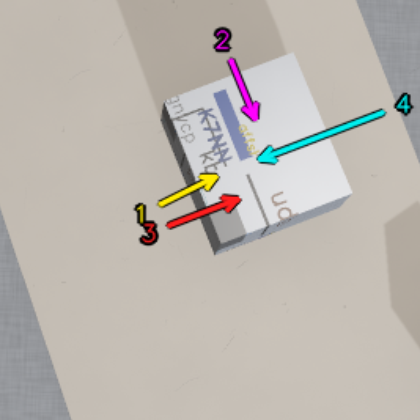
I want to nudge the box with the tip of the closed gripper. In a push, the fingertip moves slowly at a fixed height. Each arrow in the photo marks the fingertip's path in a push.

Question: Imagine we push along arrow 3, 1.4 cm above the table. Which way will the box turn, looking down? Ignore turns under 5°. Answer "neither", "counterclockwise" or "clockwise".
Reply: counterclockwise
